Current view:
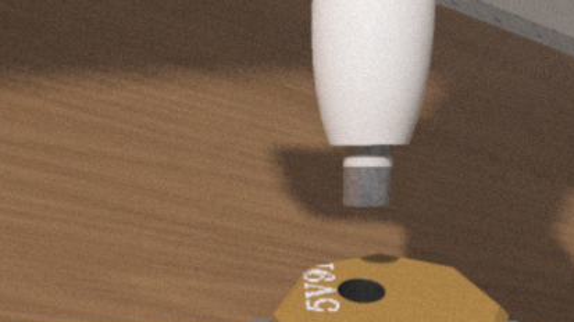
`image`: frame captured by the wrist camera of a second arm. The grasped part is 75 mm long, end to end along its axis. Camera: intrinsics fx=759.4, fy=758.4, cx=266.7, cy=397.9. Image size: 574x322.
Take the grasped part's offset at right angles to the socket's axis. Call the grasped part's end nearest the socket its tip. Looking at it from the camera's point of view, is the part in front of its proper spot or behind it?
behind
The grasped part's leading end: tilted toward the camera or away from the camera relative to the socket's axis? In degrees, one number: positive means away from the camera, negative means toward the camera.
-20
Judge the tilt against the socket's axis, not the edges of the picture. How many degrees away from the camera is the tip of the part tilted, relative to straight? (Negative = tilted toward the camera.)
-20°
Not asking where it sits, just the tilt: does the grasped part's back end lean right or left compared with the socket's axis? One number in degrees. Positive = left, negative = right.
4
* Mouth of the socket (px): (361, 290)
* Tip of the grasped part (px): (366, 205)
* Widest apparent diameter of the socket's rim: 47 px
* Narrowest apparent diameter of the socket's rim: 24 px
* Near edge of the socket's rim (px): (360, 302)
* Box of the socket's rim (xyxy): [338, 278, 385, 302]
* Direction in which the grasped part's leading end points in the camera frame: [0.01, 0.95, 0.31]
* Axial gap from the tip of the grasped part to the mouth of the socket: 11.0 mm
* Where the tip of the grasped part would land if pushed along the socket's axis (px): (358, 284)
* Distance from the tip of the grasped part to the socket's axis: 1.5 mm
